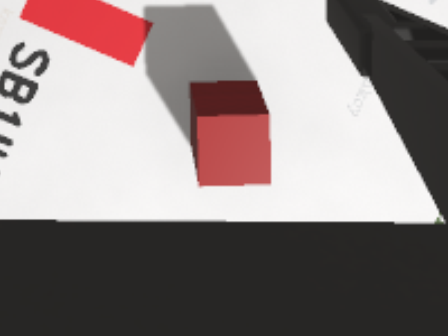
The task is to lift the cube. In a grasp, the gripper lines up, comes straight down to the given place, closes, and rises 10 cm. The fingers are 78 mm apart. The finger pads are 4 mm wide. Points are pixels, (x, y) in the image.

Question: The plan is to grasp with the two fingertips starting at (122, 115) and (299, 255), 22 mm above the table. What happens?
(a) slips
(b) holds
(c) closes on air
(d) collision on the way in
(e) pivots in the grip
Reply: a
